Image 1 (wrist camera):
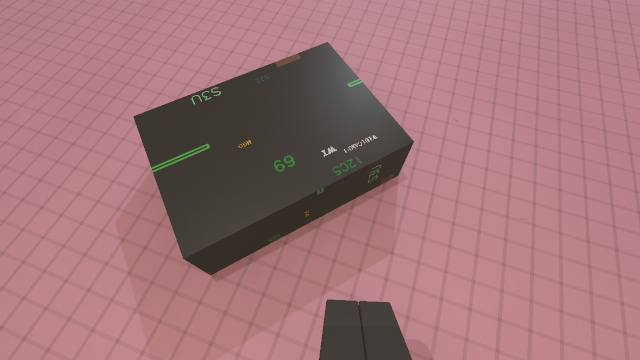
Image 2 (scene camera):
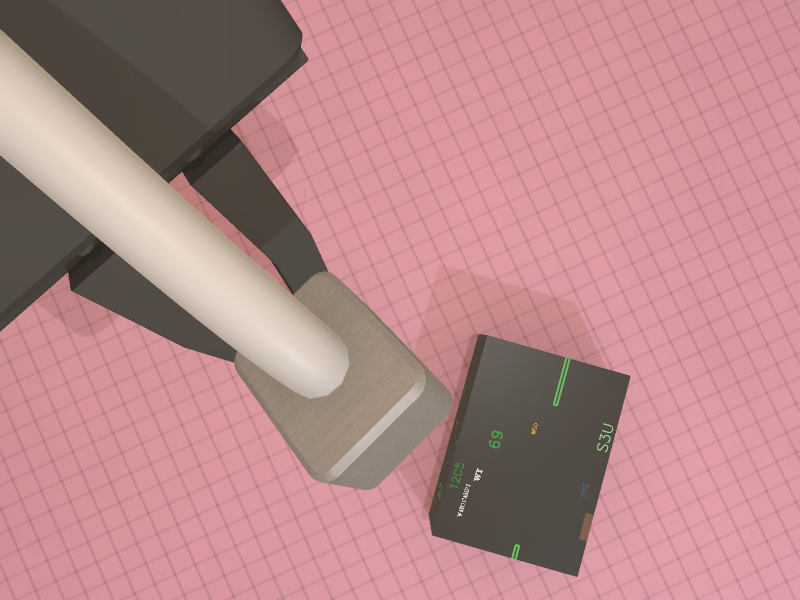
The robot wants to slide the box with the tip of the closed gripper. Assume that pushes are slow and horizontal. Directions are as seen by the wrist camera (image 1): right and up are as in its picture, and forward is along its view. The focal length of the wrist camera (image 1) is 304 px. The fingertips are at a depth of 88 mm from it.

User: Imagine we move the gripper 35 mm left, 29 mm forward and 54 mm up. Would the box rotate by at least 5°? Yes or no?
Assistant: Yes

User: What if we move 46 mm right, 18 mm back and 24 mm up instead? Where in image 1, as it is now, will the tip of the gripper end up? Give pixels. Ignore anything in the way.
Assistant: (566, 272)
